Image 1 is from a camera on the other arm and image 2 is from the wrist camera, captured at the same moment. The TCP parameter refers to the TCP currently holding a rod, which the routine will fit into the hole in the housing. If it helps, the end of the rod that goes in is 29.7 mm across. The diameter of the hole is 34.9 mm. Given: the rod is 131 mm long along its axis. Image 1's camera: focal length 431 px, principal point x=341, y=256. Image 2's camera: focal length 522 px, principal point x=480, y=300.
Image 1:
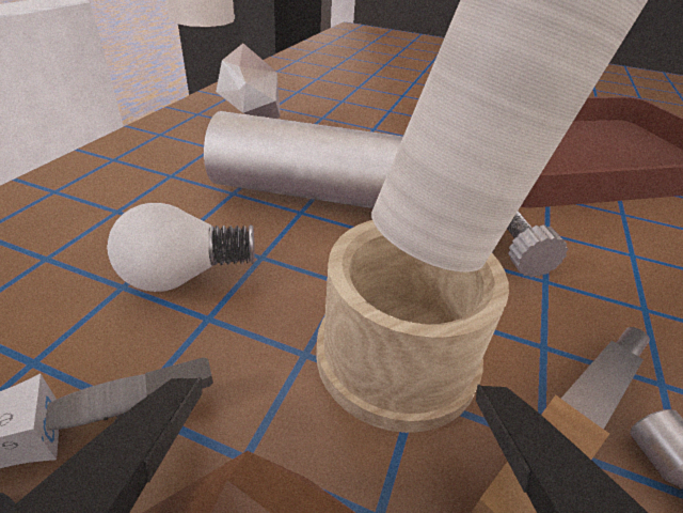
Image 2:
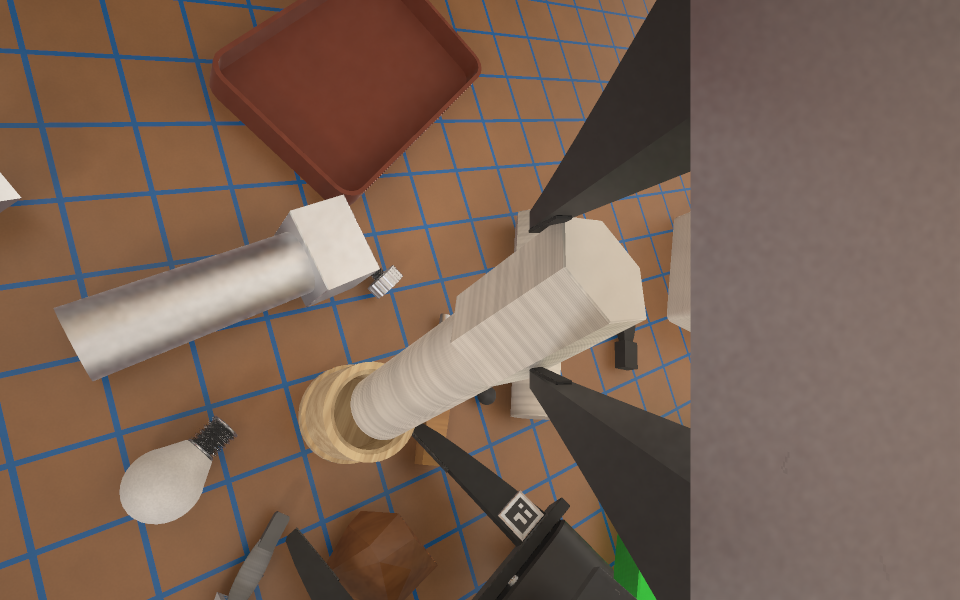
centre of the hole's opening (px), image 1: x=417, y=267
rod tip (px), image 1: x=428, y=233
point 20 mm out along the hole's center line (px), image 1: x=433, y=201
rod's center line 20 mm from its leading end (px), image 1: x=467, y=158
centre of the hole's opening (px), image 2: x=372, y=411
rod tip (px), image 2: x=381, y=407
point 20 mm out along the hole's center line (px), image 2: x=389, y=409
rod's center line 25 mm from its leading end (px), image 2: x=410, y=389
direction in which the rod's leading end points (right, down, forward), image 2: [-0.61, 0.44, 0.66]
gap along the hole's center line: 10.1 mm
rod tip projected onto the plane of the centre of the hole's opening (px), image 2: x=373, y=407
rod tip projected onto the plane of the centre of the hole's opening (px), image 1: x=421, y=265
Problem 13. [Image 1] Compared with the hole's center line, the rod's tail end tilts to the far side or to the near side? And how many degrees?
10.8 degrees to the far side
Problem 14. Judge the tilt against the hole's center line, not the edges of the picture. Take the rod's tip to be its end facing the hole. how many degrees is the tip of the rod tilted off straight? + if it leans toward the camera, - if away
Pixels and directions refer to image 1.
+10.8°
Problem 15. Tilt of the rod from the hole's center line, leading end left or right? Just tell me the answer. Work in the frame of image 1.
left
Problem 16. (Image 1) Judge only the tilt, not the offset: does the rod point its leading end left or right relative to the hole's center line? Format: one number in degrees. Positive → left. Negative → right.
+12.5
